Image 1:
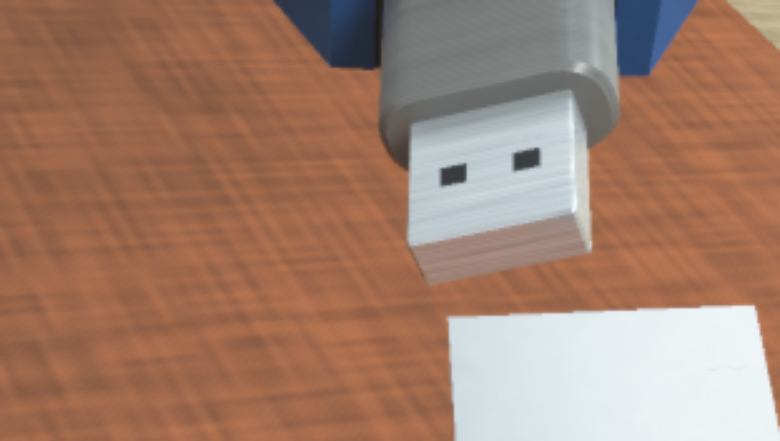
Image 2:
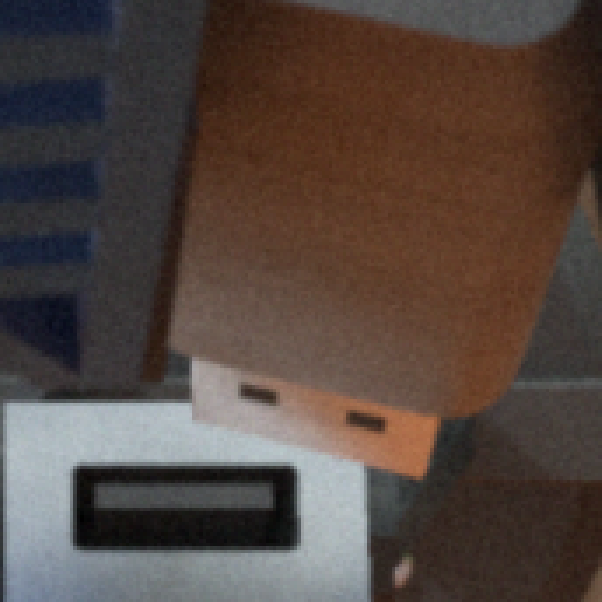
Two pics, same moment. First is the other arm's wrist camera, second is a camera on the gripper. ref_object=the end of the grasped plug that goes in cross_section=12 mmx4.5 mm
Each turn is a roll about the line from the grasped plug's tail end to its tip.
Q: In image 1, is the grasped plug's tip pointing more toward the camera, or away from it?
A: Toward
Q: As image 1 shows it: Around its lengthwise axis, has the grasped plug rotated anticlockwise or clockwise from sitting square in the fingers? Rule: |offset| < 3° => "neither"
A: Anticlockwise
